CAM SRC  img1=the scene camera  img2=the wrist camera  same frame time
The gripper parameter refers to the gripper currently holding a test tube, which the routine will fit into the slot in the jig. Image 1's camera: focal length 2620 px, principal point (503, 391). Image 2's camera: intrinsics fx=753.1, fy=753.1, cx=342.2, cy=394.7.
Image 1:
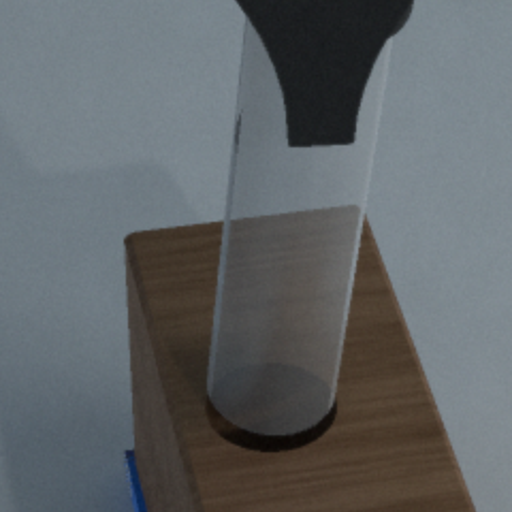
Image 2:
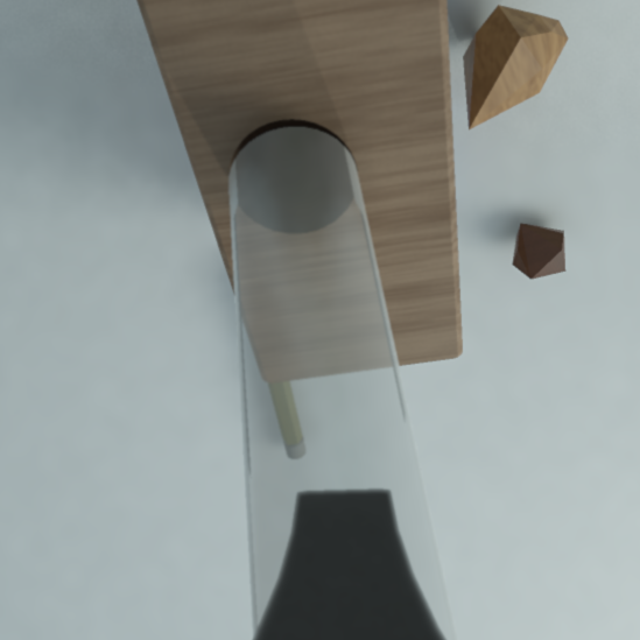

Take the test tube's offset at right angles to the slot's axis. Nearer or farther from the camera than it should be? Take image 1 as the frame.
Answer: farther
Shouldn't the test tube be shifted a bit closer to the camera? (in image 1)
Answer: Yes
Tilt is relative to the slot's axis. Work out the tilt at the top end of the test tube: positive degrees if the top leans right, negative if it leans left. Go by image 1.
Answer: +5°
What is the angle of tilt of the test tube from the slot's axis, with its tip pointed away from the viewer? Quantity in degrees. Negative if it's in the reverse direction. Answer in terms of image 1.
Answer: 6
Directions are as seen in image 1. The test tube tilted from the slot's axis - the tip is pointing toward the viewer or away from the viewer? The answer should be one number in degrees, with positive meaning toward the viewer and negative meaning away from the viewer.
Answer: -6
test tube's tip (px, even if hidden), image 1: (270, 389)
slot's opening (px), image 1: (271, 406)
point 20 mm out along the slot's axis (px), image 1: (271, 334)
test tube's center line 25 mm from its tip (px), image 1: (281, 307)
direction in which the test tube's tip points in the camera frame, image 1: [-0.15, 0.66, 0.74]
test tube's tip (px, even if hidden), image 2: (293, 180)
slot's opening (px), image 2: (293, 180)
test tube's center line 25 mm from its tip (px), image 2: (304, 264)
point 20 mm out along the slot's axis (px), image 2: (293, 235)
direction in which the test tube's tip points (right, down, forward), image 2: [-0.12, -0.80, 0.59]
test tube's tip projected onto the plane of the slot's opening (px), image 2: (293, 172)
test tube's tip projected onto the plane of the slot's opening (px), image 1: (270, 400)
